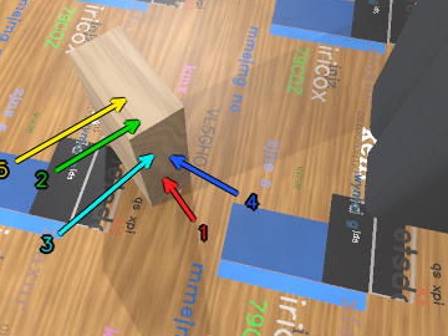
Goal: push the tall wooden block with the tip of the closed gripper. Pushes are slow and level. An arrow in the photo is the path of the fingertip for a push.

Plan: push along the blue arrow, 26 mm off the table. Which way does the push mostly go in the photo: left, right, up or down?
left

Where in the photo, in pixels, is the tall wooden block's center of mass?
(137, 125)

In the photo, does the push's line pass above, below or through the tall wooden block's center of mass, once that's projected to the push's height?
Through it

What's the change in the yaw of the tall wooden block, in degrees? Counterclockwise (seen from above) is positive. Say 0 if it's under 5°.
0
